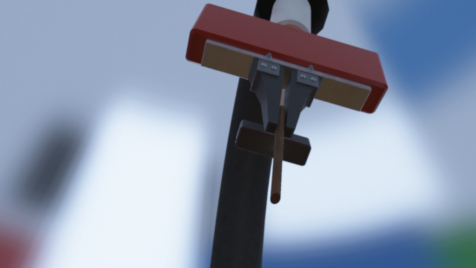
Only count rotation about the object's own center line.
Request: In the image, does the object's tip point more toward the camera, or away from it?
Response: Toward
